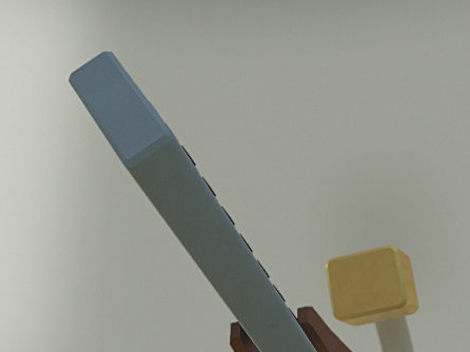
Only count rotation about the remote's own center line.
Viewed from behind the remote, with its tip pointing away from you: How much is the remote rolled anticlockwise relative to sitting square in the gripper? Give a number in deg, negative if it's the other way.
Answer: -29

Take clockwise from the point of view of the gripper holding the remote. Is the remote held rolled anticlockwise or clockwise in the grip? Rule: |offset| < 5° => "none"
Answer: clockwise

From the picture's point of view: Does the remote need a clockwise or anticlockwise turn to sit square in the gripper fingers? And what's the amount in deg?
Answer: clockwise, 29°

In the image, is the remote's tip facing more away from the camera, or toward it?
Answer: toward
